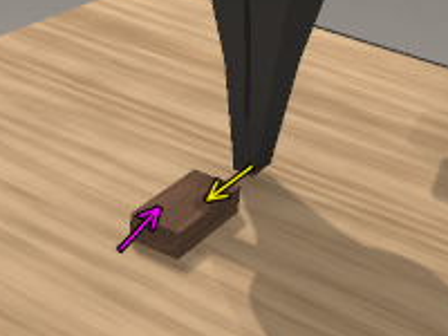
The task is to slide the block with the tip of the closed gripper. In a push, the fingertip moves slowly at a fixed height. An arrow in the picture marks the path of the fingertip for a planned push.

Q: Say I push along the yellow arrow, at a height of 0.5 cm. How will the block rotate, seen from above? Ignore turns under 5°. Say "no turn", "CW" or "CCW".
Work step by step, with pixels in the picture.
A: The push goes from [252, 166] to [208, 199].
In the picture, it goes mostly left.
The center of mass is at [186, 212].
The push's line passes through the center of mass.
Pushing left, through the center of mass, slides it with almost no turn.
Answer: no turn
